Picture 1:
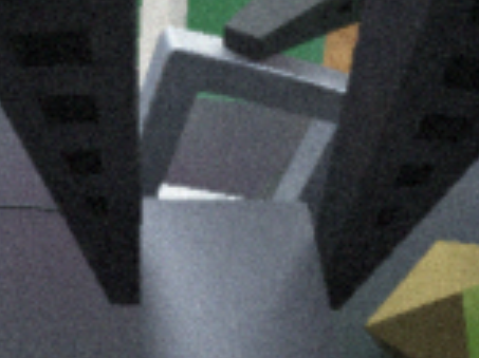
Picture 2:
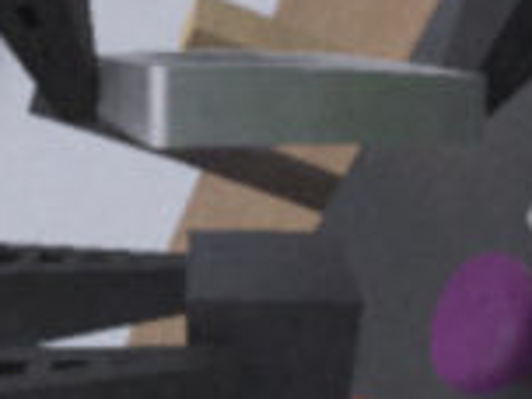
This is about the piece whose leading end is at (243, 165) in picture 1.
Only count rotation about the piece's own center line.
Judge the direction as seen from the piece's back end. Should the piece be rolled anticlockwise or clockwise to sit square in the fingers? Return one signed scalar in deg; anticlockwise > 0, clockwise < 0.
-17
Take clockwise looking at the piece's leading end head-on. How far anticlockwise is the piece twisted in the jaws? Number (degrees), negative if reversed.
-17
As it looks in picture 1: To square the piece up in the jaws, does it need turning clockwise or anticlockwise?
anticlockwise
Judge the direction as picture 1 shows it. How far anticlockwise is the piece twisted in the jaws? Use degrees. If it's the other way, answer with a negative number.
-17
